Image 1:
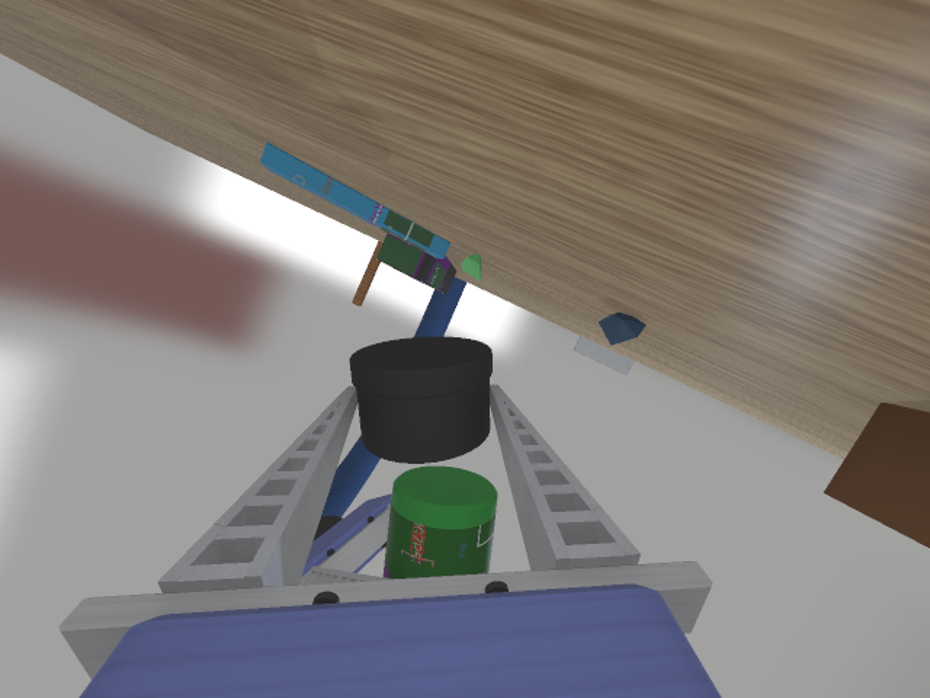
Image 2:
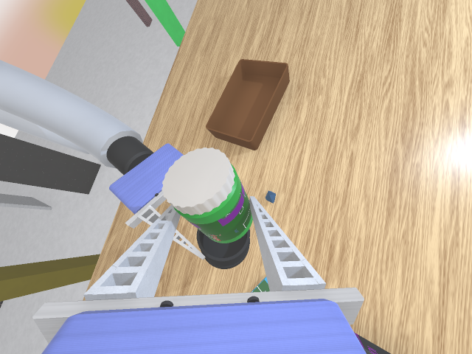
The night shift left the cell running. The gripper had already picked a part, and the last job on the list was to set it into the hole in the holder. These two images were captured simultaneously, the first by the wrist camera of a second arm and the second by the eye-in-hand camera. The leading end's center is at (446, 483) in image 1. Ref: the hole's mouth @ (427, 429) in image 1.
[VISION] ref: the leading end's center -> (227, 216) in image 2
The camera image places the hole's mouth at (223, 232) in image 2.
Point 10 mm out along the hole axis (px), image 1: (428, 447)
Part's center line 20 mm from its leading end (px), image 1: (442, 520)
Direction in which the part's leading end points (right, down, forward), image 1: [0.11, -0.99, -0.01]
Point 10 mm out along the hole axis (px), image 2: (222, 229)
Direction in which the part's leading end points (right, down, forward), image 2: [0.27, 0.57, 0.77]
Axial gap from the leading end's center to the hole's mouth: 32.9 mm
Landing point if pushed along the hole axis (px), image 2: (229, 228)
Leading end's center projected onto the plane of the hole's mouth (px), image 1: (443, 426)

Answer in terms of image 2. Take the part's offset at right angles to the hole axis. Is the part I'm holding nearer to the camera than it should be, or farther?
It's farther than it should be.

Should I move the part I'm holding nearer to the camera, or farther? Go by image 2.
I should move it nearer.

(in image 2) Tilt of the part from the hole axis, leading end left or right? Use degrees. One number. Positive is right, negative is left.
15.0

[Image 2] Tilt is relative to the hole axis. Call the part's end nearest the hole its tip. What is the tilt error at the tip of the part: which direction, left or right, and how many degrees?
Right, 15.0°

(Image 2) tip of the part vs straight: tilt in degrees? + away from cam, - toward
-3.1°

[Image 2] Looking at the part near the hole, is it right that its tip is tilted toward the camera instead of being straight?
Yes

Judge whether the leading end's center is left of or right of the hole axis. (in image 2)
Right

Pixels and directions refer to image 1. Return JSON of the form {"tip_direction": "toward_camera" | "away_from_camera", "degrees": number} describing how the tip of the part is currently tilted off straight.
{"tip_direction": "away_from_camera", "degrees": 12.1}
